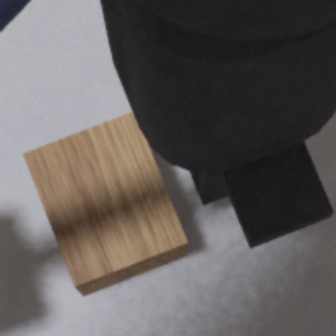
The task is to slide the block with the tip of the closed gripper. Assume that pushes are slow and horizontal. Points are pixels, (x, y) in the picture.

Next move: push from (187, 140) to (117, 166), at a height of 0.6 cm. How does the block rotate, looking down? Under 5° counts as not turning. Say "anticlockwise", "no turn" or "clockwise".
anticlockwise
